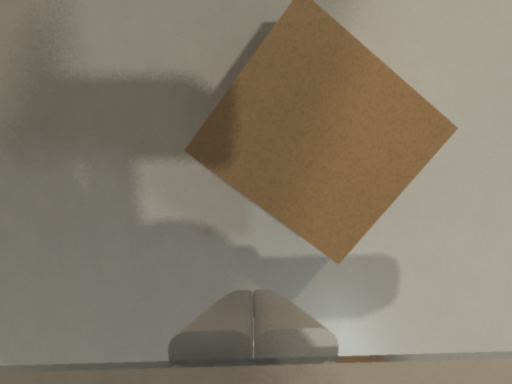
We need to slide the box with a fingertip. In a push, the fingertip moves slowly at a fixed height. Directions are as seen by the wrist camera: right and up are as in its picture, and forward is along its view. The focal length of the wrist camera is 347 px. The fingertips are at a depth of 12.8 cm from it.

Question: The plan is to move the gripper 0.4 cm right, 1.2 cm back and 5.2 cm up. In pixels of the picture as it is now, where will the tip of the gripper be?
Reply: [263, 151]

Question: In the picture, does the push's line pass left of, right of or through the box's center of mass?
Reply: Left of it

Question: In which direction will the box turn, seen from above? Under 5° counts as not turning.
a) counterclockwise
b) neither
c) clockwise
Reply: c

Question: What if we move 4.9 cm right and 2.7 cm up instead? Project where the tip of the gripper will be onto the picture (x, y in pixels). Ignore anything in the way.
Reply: [384, 224]
